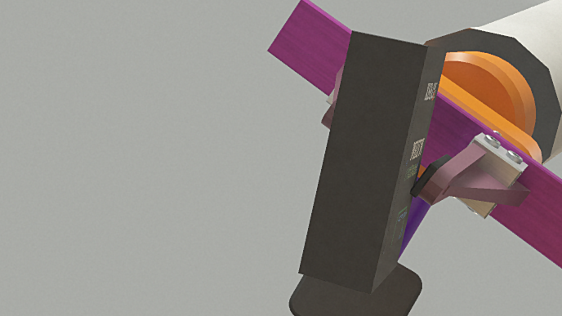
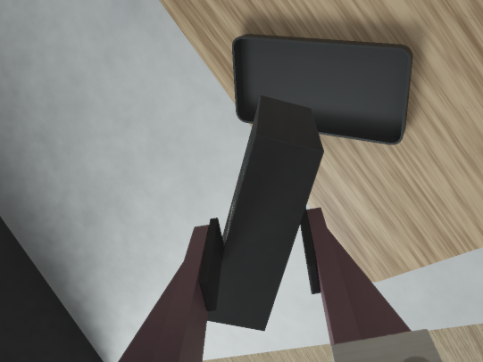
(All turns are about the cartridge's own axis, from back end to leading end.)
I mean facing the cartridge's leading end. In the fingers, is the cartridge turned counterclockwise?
yes

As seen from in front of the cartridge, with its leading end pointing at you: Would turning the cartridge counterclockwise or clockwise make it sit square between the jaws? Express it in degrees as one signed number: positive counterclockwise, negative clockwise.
-23
